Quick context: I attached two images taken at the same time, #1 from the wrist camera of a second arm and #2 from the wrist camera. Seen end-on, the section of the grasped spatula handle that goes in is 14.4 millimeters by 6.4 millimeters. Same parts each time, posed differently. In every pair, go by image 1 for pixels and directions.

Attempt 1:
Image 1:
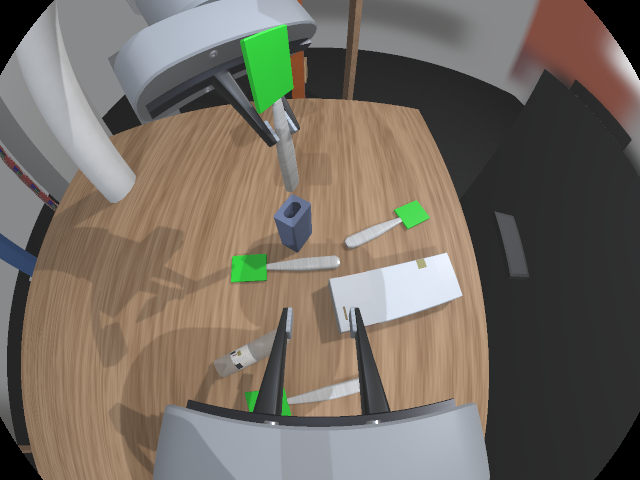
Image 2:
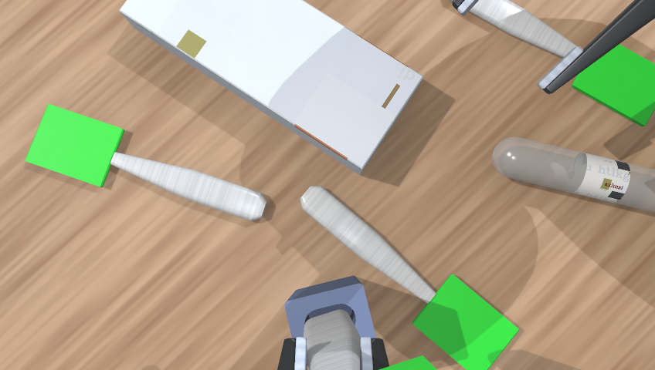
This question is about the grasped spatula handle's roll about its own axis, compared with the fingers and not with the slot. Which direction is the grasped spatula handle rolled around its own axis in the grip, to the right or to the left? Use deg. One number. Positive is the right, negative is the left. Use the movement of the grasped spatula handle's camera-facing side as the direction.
17.2
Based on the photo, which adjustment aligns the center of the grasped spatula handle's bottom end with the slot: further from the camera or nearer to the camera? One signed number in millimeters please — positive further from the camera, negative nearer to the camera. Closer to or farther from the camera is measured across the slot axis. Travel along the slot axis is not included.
3.0
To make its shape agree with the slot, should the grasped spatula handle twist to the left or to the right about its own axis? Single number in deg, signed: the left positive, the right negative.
3.4
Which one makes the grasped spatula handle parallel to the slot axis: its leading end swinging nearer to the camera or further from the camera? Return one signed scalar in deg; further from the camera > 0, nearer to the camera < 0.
-0.8
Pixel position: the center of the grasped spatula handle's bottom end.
(292,188)
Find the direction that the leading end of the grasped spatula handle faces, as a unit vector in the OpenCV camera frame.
[0.03, 0.41, 0.91]

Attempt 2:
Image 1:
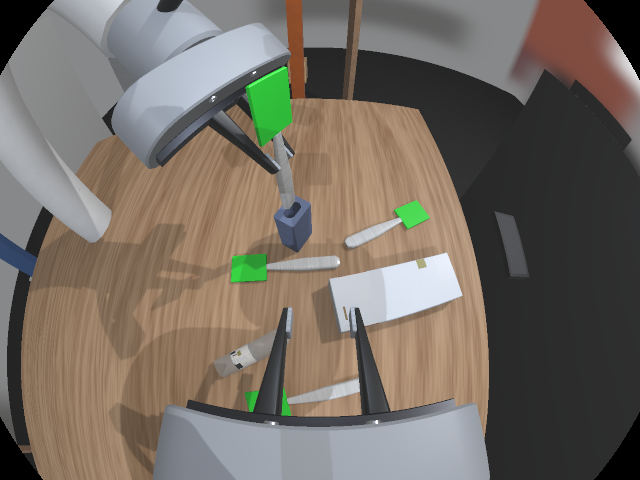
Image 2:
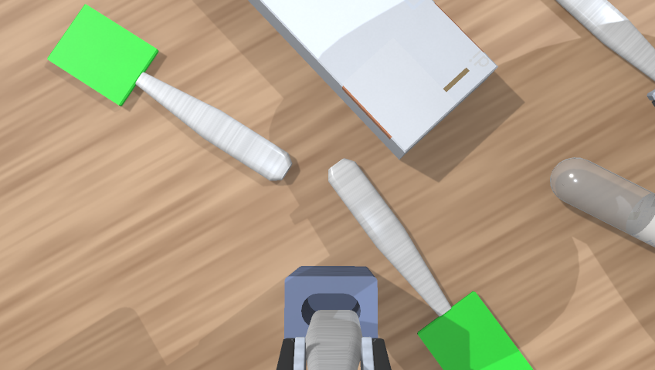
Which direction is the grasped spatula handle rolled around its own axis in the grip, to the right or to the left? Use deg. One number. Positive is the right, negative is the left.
0.0
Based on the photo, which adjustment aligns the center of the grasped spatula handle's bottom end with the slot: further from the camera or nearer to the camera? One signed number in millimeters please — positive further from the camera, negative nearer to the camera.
0.3
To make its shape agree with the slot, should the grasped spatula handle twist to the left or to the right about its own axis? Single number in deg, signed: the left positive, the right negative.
0.0
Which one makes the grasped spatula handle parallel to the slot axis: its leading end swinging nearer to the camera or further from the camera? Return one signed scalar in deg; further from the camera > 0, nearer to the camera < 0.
0.2
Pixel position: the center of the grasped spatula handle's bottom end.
(289,205)
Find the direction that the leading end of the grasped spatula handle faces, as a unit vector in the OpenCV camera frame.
[0.00, 0.43, 0.90]

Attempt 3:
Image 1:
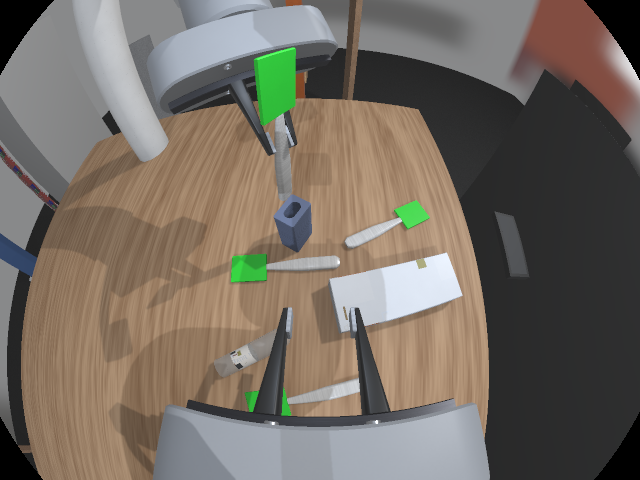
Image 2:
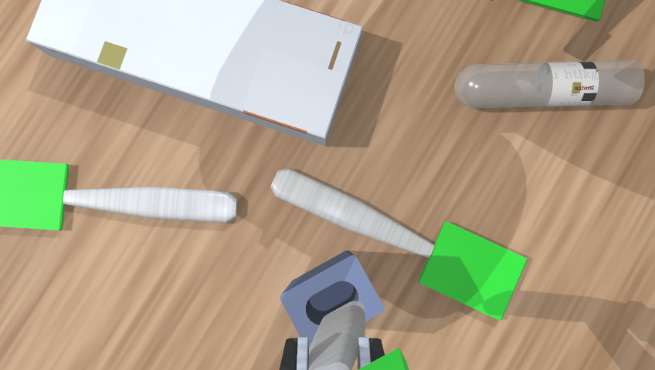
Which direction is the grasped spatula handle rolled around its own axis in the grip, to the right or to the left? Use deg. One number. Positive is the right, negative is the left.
29.0
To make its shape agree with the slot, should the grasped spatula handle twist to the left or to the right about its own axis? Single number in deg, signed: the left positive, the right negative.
-0.1
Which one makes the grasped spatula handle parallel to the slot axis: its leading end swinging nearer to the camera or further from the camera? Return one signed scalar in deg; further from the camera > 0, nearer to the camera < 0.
2.6
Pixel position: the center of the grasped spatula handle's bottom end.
(285,197)
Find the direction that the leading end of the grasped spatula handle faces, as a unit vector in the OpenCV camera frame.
[-0.05, 0.48, 0.88]

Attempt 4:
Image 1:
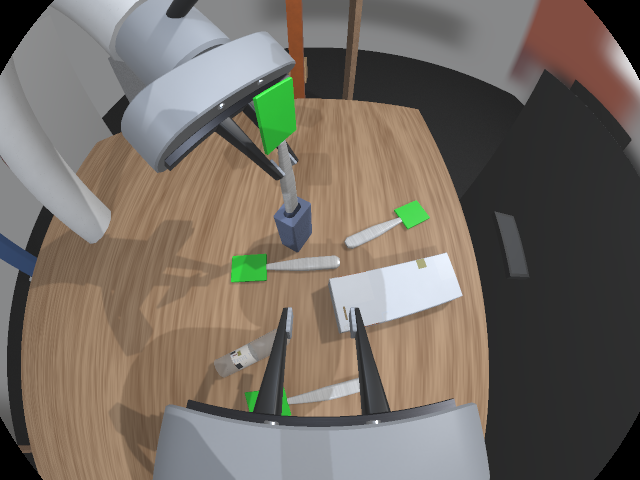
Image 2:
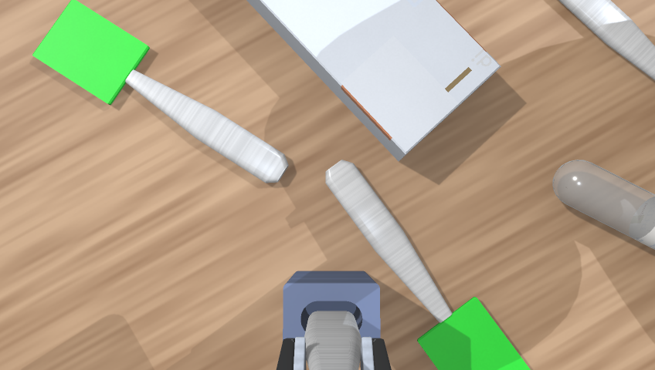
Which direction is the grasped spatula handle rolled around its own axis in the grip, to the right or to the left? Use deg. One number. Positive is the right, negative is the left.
0.0
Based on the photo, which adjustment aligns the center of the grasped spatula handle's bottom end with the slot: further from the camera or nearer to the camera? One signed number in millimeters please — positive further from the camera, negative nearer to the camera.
0.0
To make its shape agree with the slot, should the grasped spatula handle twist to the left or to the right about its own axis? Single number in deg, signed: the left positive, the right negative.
0.0
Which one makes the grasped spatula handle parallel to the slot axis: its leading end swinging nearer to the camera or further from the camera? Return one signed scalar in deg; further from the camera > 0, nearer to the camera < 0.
0.0
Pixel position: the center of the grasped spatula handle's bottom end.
(292,209)
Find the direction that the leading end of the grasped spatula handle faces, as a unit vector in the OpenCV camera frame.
[0.00, 0.43, 0.90]
